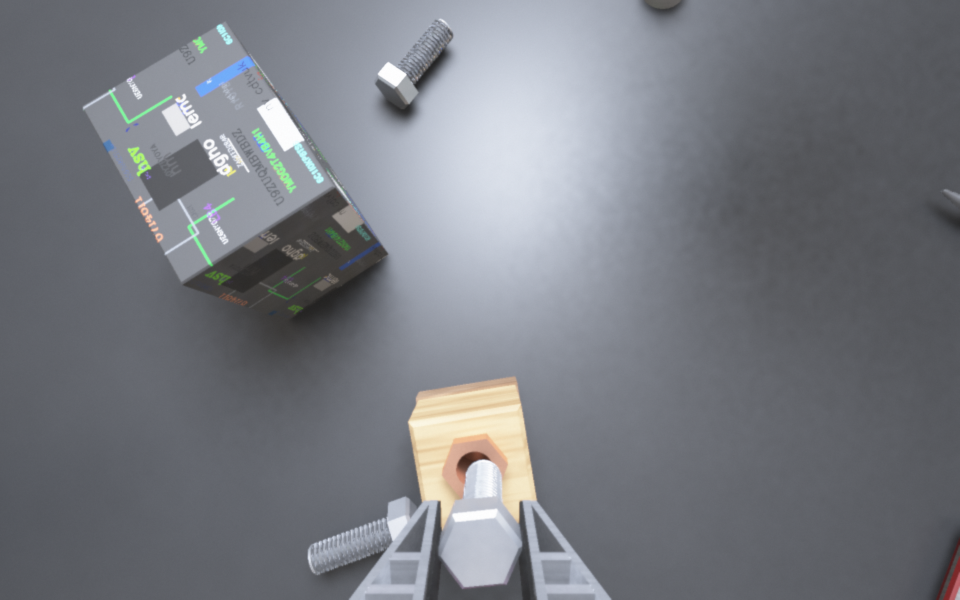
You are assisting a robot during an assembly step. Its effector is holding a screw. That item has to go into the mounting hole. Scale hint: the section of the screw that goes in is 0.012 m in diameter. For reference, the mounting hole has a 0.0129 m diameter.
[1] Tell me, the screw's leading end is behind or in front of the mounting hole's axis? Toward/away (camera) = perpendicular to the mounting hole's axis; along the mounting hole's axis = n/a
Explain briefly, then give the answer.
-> Tip at [483, 477], mounting hole at [474, 469]
Gap along the axis ≈ 8.3 mm
Pushed straight in, it lands at [483, 467]
Its miss has a component of 2.7 px toward the viewer
Scale that way ≈ 2.84 px/mm
Offset = 2.7 / 2.84 = 1.0 mm
Final answer: In front

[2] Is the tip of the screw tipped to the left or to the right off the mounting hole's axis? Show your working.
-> Tip at [483, 477]
30 mm back along its center line: [481, 523]
If it were straight, that would be at [484, 524]
The difference has a component of 3.6 px to the left
At about 3.75 px/mm, that's 3.6 / 3.75 = 1.0 mm
Its tail end leans asin(1.0 / 30) = 2° that way, so its tip points to the right
Final answer: Right

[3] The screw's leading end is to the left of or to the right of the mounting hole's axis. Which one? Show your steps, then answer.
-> Tip at [483, 477], mounting hole at [474, 469]
Gap along the axis ≈ 8.3 mm
Pushed straight in, it lands at [483, 467]
Its miss has a component of 8.8 px to the right
Scale that way ≈ 2.9 px/mm
Offset = 8.8 / 2.9 = 3.0 mm
Final answer: Right

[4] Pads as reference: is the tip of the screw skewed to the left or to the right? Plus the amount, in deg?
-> Right, 2°

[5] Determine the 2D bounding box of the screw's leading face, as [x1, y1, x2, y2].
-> [466, 459, 501, 494]

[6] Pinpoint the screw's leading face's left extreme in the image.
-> [466, 476]

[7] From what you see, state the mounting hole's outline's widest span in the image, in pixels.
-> 37 px

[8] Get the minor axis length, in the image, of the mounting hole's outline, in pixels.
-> 36 px

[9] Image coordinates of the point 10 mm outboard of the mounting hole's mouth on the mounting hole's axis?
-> [474, 482]

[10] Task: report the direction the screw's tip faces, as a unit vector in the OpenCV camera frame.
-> [0.03, -0.05, 1.00]
